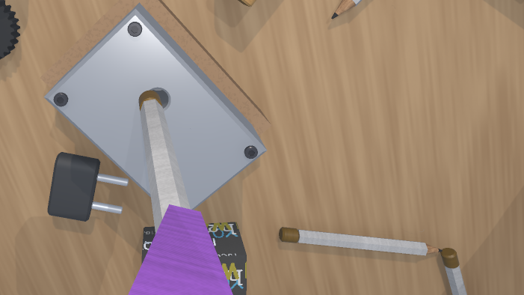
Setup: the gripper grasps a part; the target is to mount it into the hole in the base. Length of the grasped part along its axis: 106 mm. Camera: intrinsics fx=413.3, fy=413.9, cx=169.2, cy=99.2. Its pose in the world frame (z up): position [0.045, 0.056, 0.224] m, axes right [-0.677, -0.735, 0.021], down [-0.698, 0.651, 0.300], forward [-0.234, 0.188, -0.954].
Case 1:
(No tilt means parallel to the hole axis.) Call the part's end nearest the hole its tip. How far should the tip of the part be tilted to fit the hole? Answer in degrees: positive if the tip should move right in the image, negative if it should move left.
+5.6°
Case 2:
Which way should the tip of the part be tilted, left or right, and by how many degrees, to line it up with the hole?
Right, 5.6 degrees
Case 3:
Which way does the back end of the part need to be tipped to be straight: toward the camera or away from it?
The back end needs to be tipped toward the camera.
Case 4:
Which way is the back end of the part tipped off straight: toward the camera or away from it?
The back end is tipped away from the camera.
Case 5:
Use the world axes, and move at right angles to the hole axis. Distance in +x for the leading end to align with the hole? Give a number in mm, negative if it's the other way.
-3.6
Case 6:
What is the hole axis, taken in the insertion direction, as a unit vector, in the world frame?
[0.00, 0.00, -1.00]
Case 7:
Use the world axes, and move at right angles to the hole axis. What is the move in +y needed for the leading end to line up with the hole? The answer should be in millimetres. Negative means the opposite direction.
-1.2
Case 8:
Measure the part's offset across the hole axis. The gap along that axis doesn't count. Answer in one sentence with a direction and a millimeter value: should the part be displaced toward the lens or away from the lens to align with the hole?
It should be displaced 1.6 mm away from the lens.
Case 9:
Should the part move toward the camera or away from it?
away
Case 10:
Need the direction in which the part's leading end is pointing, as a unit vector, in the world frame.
[0.10, 0.04, -0.99]
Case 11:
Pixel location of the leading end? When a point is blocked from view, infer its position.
(149, 99)
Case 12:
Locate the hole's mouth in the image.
(157, 100)
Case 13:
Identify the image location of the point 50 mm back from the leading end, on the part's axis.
(161, 158)
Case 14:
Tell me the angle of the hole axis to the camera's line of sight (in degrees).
17.5 degrees
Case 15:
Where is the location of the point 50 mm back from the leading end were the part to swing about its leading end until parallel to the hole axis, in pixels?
(144, 151)
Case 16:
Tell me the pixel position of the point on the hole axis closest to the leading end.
(157, 104)
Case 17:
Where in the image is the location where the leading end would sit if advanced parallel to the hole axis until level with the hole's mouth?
(149, 96)
